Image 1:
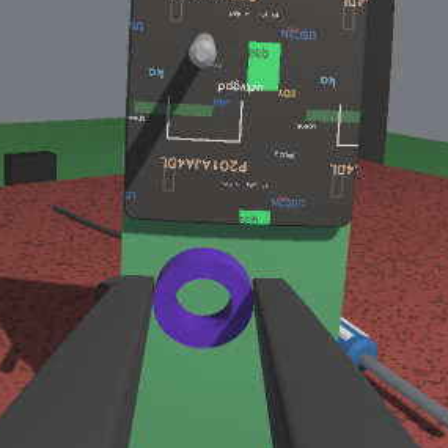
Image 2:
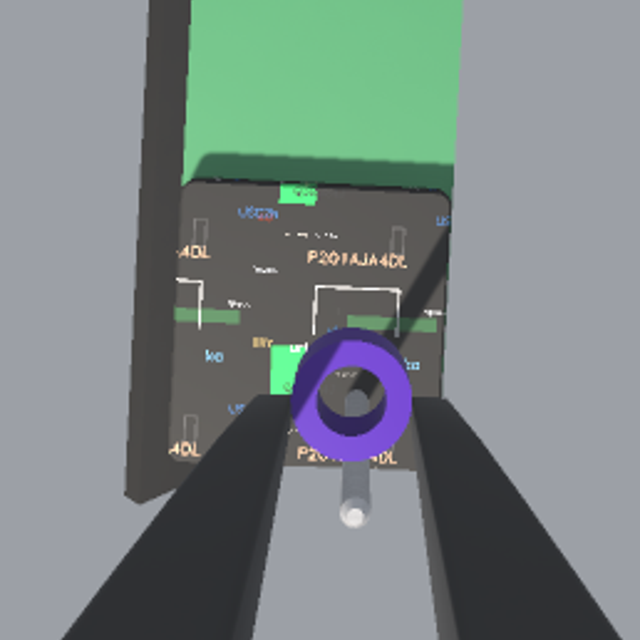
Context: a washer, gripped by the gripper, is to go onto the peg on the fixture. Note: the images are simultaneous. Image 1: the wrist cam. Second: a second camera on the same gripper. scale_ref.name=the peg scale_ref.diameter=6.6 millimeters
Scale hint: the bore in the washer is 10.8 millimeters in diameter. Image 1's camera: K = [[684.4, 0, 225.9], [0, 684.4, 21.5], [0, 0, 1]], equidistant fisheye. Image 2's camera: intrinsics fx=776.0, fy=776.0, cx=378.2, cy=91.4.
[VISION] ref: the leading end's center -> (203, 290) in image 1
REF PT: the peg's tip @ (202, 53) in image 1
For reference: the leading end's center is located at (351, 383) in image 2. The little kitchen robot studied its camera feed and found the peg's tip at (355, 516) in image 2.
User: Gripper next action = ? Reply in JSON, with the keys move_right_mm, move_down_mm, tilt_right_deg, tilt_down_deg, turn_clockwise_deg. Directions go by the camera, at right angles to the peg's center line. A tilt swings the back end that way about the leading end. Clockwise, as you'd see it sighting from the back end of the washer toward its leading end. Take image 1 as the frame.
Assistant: {"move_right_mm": -0.3, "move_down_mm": -43.9, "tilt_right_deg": 0, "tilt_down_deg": 0, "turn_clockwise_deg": 0}
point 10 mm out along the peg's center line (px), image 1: (202, 56)
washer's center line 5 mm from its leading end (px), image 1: (203, 301)
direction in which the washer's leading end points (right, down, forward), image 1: [-0.02, -0.01, 1.00]
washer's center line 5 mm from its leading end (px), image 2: (351, 396)
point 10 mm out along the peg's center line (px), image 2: (355, 544)
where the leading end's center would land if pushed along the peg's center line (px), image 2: (353, 311)
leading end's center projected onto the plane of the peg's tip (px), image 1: (204, 229)
